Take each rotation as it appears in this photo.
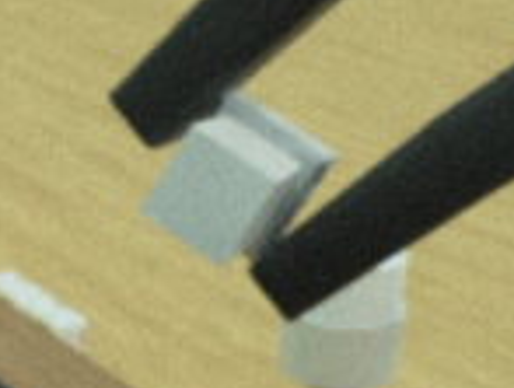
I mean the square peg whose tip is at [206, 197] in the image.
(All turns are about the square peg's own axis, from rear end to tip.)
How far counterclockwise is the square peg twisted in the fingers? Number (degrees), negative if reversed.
17
